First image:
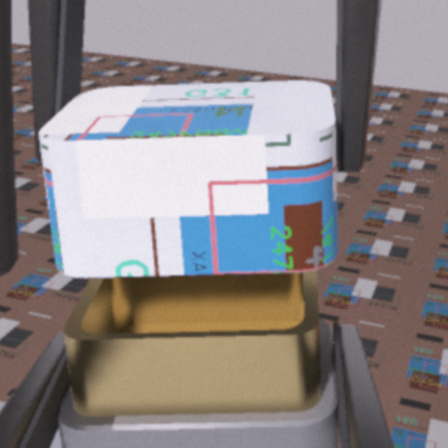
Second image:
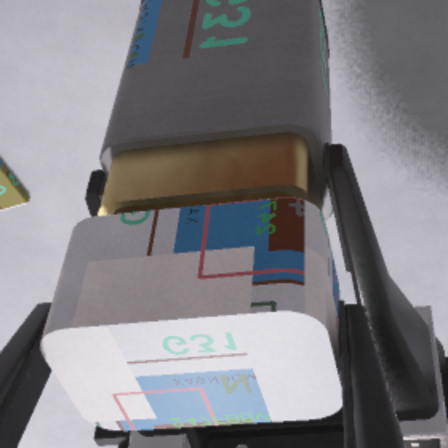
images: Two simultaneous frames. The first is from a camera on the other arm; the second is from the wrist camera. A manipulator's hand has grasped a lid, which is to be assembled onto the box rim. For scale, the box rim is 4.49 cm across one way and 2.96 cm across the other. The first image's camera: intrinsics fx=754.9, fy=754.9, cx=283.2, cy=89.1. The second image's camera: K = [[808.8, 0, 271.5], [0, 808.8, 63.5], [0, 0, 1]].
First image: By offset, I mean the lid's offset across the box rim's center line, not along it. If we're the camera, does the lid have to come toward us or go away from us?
toward us
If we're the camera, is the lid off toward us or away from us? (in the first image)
away from us
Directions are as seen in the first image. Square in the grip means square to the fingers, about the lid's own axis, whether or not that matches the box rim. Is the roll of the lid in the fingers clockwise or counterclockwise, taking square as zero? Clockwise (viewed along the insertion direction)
Counterclockwise
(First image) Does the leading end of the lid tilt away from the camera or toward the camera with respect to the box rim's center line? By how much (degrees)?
0°
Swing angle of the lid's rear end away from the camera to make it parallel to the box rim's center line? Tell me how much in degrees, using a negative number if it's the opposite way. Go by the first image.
0
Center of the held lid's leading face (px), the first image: (204, 231)
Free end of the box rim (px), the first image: (198, 292)
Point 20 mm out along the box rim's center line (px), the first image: (191, 193)
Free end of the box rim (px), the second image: (213, 239)
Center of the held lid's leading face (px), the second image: (208, 263)
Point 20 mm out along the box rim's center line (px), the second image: (204, 320)
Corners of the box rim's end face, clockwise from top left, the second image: (92, 204), (305, 182), (326, 272), (133, 289)
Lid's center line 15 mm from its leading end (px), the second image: (201, 328)
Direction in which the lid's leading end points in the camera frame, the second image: [0.03, -0.63, 0.78]
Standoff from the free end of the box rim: 10.2 mm
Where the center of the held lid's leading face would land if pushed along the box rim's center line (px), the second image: (213, 223)
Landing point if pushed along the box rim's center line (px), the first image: (207, 278)
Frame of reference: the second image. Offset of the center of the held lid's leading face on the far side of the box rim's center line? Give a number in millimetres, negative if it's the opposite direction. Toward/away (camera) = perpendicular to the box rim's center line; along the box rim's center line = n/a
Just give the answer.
-5.2
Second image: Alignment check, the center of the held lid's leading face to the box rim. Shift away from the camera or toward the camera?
Away
